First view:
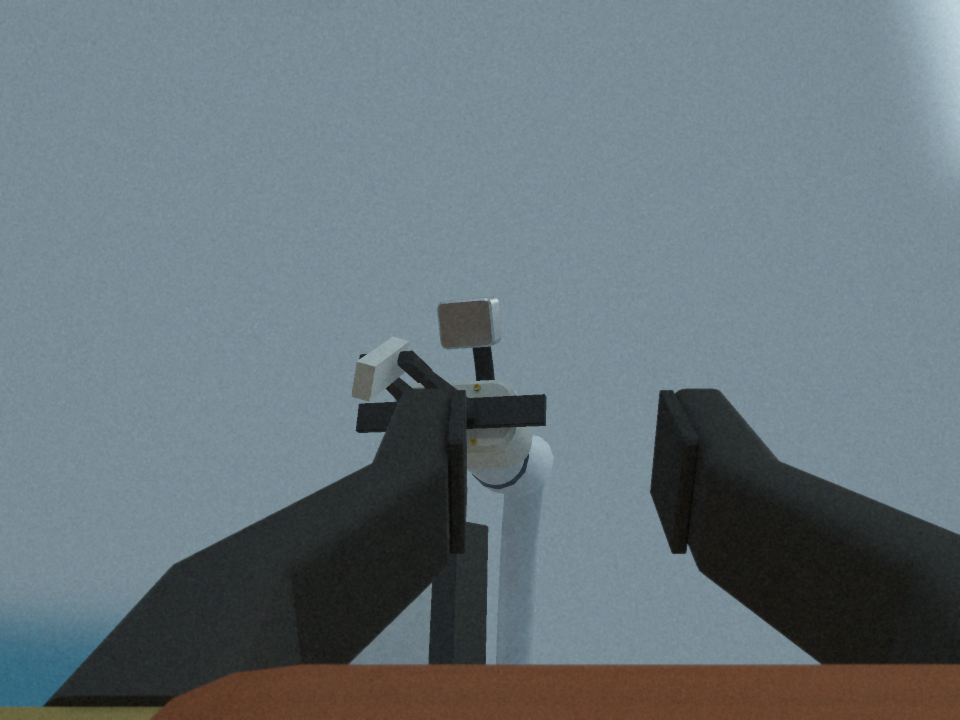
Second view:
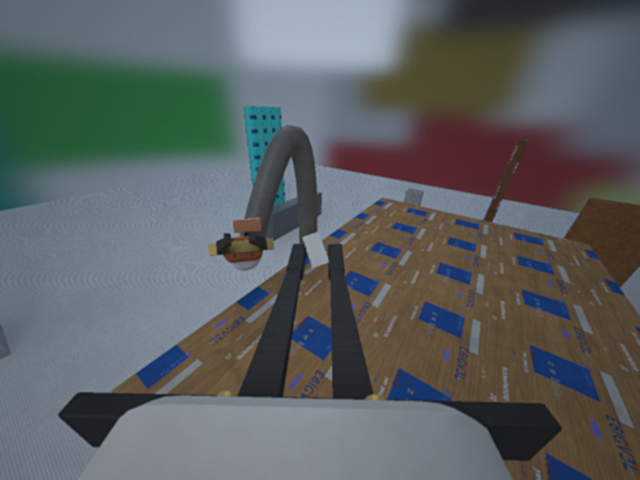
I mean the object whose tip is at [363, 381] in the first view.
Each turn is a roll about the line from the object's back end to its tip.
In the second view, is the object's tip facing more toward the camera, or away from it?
away

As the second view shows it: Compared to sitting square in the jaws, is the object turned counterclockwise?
yes

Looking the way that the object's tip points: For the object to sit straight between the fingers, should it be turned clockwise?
yes
